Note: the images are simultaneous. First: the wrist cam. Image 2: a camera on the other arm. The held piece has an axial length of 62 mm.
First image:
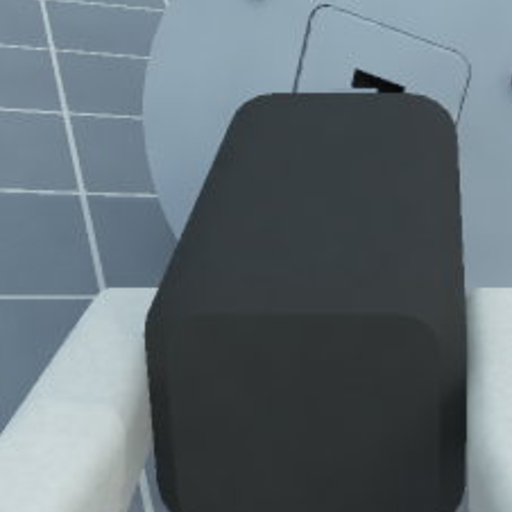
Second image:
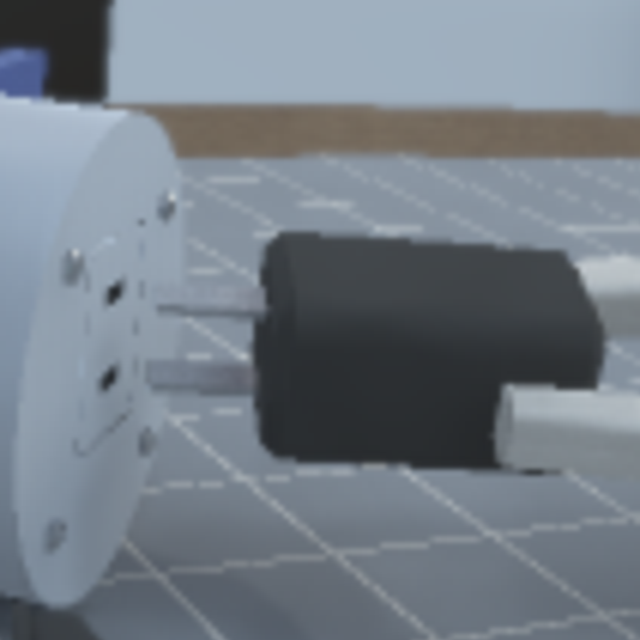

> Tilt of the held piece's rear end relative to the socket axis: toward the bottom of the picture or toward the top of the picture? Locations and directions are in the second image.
up

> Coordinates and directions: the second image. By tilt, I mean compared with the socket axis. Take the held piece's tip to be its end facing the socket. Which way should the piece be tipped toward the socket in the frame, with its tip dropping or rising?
rising

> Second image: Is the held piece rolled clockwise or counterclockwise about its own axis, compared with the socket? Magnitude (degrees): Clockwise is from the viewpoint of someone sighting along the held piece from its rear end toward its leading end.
counterclockwise, 14.2 degrees

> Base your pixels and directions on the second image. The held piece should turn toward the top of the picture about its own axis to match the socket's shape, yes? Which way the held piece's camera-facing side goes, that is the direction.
yes

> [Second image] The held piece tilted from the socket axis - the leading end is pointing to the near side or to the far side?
near side
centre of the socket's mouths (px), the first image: (367, 128)
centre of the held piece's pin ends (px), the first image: (354, 136)
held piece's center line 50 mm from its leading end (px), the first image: (319, 346)
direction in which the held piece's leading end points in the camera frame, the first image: [0.00, -0.31, 0.95]
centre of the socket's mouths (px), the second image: (112, 336)
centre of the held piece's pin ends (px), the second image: (151, 337)
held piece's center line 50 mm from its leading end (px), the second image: (496, 357)
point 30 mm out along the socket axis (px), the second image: (317, 373)
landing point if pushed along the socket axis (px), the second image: (113, 330)
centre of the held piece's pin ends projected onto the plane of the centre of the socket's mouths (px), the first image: (370, 124)

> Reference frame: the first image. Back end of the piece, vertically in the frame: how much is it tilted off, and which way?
4.4°, down
